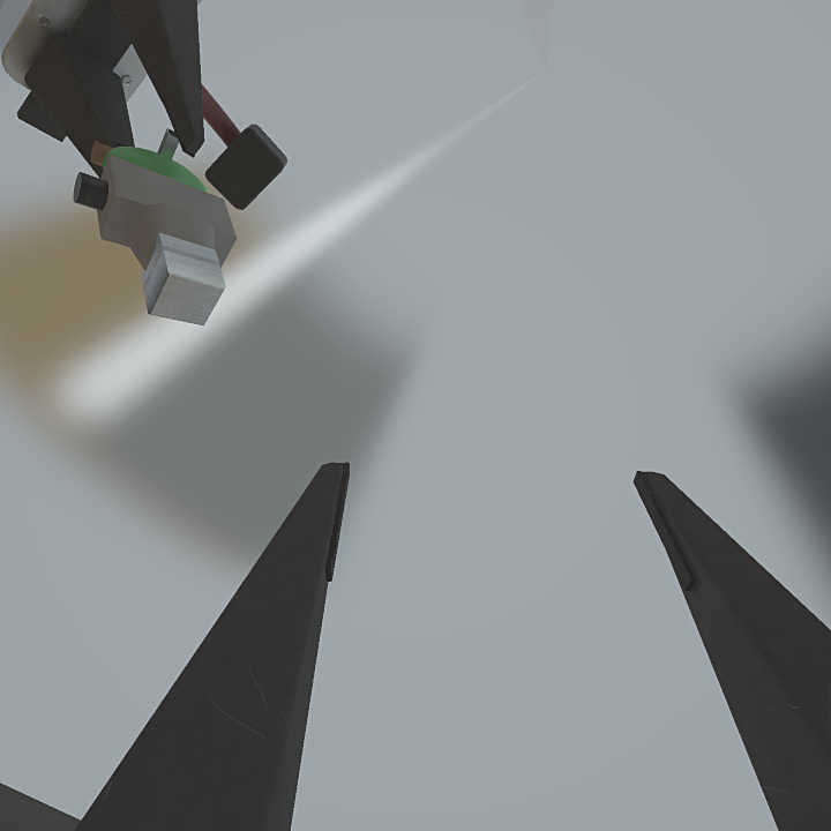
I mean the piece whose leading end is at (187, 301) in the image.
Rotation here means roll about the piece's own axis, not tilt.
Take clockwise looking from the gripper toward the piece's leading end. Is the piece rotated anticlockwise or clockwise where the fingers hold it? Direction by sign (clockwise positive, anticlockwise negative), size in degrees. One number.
14

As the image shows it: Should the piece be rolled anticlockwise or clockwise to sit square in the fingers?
clockwise

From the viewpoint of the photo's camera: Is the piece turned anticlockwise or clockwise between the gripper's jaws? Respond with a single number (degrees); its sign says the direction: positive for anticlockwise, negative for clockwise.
14

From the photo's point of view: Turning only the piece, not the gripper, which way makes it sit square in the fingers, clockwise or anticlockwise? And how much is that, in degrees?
clockwise, 14°
